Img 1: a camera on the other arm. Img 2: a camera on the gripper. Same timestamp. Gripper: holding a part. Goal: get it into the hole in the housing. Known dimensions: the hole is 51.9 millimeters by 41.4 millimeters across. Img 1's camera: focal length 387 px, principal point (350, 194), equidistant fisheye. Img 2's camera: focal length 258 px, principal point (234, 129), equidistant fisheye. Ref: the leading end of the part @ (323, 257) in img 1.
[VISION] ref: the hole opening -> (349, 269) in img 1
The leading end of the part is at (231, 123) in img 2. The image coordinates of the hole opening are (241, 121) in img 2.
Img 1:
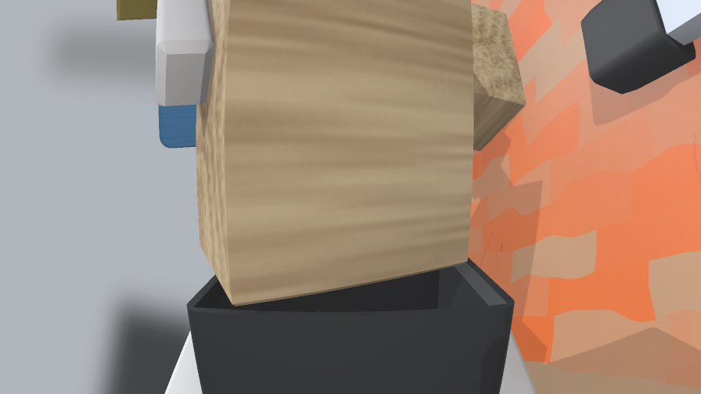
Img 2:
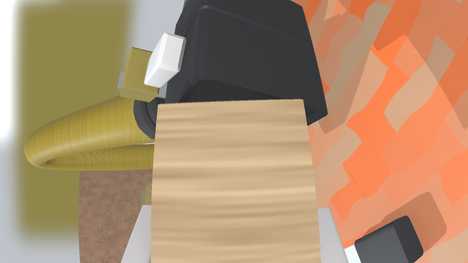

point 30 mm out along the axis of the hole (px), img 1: (349, 134)
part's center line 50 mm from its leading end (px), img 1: (325, 35)
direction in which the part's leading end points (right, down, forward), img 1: [-0.01, 0.99, 0.12]
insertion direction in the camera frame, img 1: [0.01, 0.99, 0.12]
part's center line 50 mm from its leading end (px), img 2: (235, 249)
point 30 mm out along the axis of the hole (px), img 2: (244, 191)
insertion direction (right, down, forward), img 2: [-0.02, -0.92, 0.39]
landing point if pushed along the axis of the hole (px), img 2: (231, 118)
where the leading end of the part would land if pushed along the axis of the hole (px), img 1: (323, 267)
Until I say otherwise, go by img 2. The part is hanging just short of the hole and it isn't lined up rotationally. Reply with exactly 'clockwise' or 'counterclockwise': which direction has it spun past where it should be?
counterclockwise
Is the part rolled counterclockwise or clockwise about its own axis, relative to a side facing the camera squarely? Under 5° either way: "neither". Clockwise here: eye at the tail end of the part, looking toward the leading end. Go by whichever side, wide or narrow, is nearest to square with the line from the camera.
neither
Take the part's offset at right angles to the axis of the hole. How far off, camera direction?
4.3 mm too close to the camera.
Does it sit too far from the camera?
No.
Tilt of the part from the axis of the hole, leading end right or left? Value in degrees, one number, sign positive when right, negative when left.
-1
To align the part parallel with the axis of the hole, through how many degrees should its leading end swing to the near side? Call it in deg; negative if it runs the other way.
0
